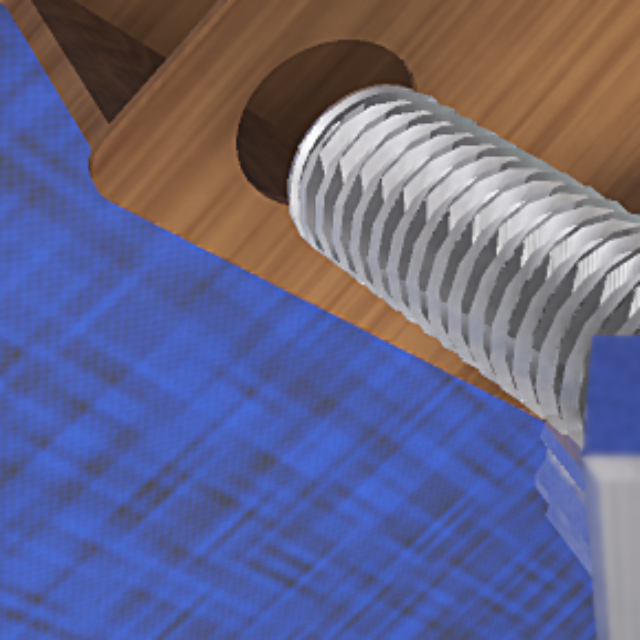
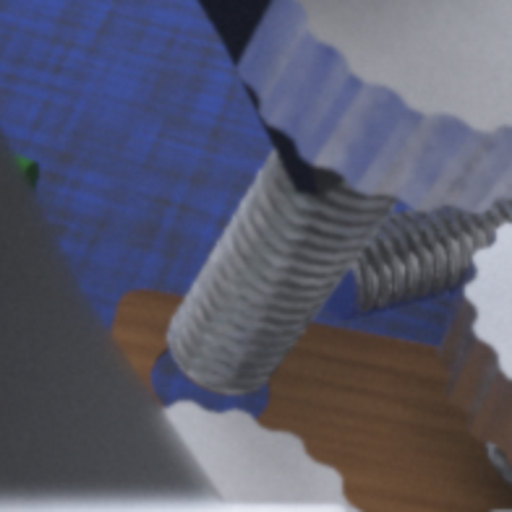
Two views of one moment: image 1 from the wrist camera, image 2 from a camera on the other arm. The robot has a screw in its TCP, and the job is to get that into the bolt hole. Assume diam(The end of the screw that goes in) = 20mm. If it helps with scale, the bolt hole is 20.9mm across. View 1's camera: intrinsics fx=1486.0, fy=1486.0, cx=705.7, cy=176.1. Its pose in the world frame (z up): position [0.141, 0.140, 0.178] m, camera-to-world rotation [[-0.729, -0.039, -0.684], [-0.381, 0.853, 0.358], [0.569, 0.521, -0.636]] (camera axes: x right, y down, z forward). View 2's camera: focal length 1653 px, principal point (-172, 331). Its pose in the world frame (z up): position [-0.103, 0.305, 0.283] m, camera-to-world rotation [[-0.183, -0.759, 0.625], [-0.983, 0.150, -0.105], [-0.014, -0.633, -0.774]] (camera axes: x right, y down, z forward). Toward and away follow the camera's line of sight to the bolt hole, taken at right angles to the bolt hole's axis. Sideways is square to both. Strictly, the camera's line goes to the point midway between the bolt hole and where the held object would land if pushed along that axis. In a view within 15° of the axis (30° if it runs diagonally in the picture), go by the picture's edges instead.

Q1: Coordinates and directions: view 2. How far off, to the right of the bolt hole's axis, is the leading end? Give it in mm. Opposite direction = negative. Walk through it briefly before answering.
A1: Leading end at (219, 350), bolt hole at (210, 382)
Gap along the axis ≈ 9.2 mm
Pushed straight in, it lands at (211, 382)
Its miss has a component of 0.2 px to the right
Scale that way ≈ 5.78 px/mm
Offset = 0.2 / 5.78 = 0.0 mm
So: 0.0
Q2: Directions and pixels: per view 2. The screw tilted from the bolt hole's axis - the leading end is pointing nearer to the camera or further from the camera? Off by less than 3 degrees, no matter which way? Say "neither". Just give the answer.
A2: neither
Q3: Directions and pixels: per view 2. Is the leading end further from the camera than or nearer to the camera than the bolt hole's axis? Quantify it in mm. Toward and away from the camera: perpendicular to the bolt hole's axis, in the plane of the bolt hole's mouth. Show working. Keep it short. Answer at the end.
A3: View 2: leading end at (219, 350), bolt hole at (210, 382)
View 1: leading end at (367, 169), bolt hole at (331, 125)
Let g be the gap along the axis, d the offset away from view 2's camera, and s the offset to the right in view 2
s ≈ 0.0 mm
In view 2 it looks 5.8 mm out along the axis: 0.63 g + 0.78 d = 5.8
In view 1 it looks 5.8 mm out along the axis: 0.63 g - 0.76 d - 0.13 s = 5.8
Solving: g = 9.2 mm, d = 0.0 mm
So: 0.0 mm
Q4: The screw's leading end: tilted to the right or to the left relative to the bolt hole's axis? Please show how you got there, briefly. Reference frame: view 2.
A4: Leading end at (219, 350)
50 mm back along its center line: (342, 164)
If it were straight, that would be at (276, 143)
The difference has a component of 69.5 px to the right
At about 6.91 px/mm, that's 69.5 / 6.91 = 10.1 mm
Its tail end leans asin(10.1 / 50) = 12° that way, so its leading end points to the left
So: Left
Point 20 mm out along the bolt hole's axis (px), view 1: (413, 225)
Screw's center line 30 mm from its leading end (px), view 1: (549, 288)
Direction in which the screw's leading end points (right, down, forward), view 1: [-0.70, -0.37, 0.61]
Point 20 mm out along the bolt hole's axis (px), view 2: (230, 310)
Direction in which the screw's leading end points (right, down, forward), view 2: [-0.17, 0.57, 0.80]
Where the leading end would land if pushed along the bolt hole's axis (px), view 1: (331, 125)
